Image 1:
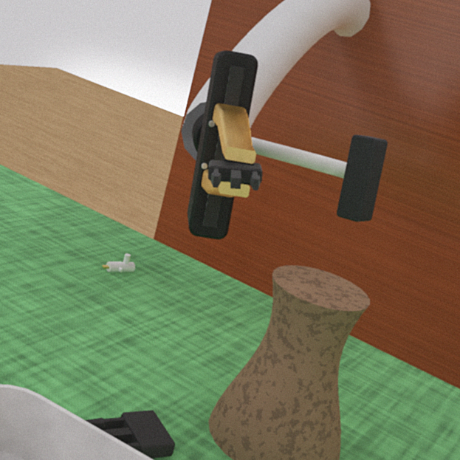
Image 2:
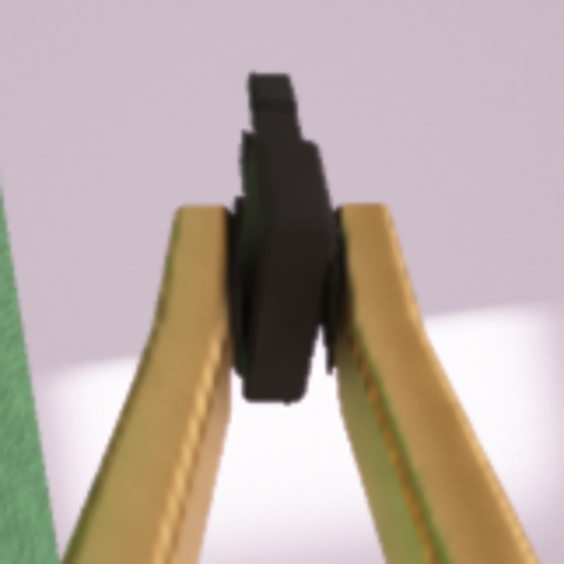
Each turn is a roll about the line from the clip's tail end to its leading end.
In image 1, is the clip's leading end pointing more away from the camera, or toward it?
toward
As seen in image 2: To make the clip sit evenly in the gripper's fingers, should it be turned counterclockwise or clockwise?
counterclockwise
